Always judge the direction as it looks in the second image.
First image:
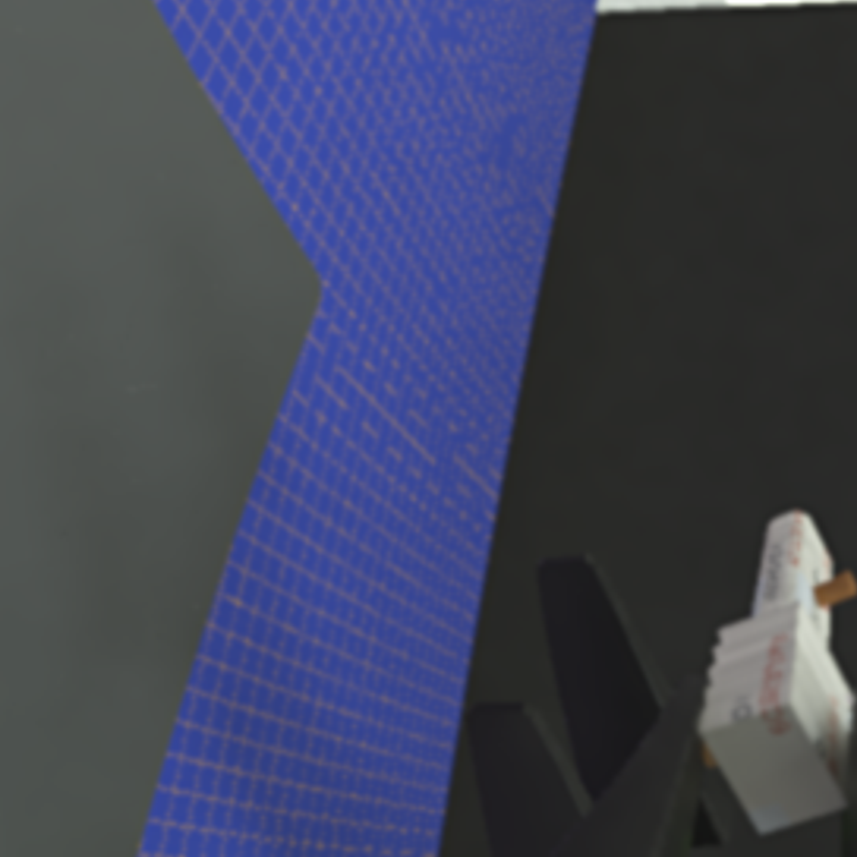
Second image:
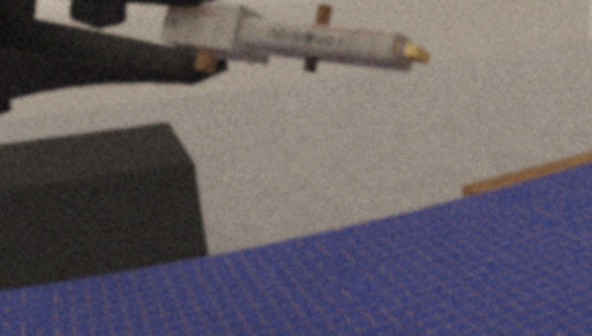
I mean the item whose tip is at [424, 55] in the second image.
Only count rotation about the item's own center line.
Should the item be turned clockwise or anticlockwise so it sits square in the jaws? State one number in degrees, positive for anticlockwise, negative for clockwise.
29
